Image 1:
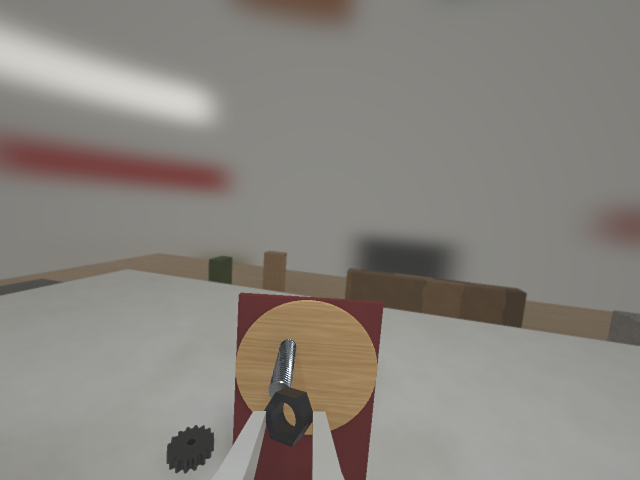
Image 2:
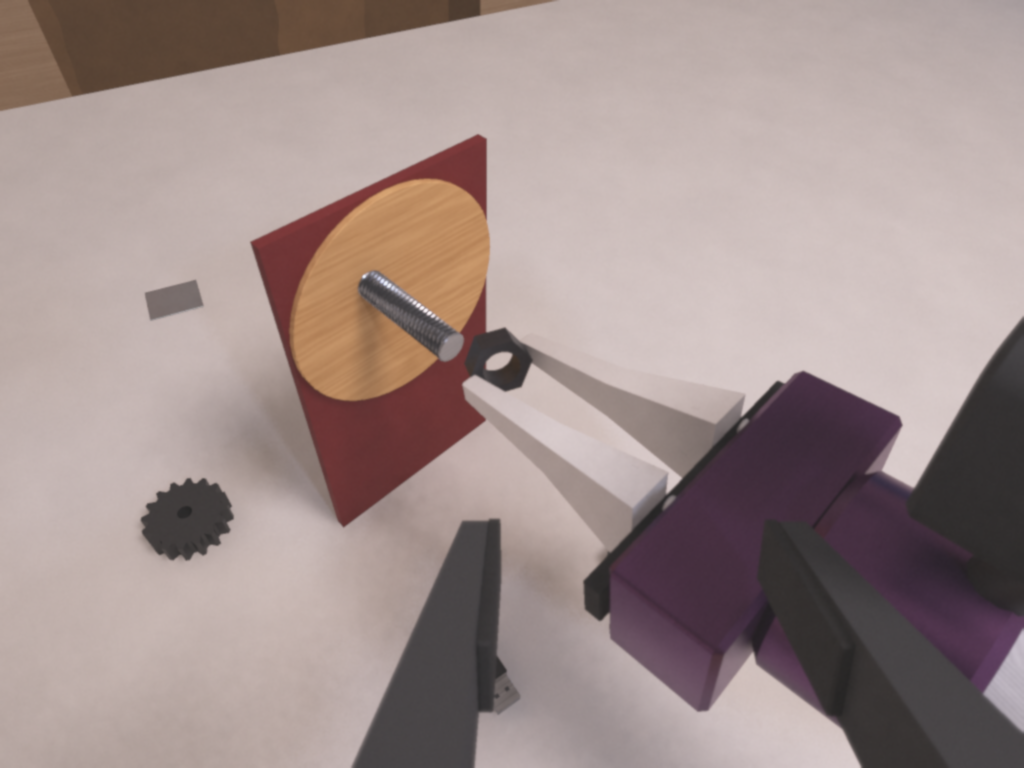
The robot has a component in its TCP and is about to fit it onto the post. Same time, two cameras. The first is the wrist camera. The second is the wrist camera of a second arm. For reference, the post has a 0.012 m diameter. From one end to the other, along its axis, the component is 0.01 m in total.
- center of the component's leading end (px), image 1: (294,410)
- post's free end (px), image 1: (279,391)
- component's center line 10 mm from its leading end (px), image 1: (283,418)
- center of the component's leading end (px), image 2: (494,354)
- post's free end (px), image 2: (451,347)
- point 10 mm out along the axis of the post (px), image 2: (471,363)
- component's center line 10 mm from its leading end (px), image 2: (501,368)
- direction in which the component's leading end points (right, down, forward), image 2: [-0.27, -0.53, 0.81]
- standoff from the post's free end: 12.1 mm
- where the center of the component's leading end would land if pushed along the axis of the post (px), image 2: (470,336)
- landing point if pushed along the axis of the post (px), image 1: (296,393)
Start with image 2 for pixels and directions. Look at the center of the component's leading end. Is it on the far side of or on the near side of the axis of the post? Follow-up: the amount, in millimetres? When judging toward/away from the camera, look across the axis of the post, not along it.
far side, 5.3 mm
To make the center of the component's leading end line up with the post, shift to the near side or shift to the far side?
near side
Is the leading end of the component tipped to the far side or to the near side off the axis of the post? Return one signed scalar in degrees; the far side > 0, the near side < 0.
30
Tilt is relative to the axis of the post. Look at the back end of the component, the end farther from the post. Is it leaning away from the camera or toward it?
Toward it
